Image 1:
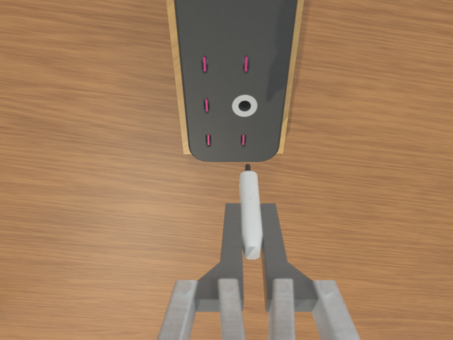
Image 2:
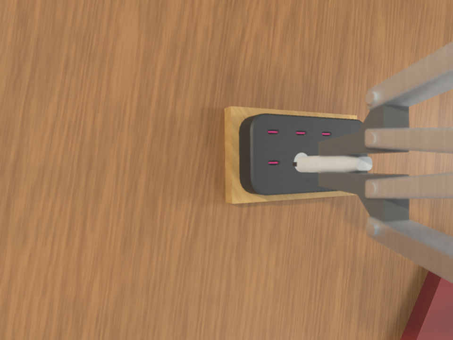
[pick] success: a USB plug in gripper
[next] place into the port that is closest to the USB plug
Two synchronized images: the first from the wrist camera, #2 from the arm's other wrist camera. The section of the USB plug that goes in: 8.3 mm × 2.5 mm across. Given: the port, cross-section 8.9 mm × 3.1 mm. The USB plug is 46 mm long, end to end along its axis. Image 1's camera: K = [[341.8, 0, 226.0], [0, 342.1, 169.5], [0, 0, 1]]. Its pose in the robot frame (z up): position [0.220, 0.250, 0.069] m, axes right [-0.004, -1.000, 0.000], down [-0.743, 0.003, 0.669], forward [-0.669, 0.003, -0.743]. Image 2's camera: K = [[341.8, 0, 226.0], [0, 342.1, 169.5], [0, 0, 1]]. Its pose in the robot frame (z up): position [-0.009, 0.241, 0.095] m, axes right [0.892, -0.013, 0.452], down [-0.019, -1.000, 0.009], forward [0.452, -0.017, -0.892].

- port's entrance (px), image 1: [243, 140]
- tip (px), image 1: [247, 169]
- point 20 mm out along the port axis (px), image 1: [244, 165]
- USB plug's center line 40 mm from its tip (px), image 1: [251, 240]
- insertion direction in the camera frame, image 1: [0.00, -0.67, 0.74]
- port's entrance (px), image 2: [273, 162]
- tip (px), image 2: [298, 164]
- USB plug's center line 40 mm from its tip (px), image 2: [353, 163]
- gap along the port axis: 2.3 cm
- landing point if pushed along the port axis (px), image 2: [274, 164]
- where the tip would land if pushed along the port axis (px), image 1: [245, 140]
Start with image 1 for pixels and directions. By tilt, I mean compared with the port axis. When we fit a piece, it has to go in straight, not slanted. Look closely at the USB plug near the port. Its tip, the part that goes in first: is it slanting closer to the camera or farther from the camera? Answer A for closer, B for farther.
A
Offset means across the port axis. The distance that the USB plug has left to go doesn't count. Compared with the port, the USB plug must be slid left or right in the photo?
Left
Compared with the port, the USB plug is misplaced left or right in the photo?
Right
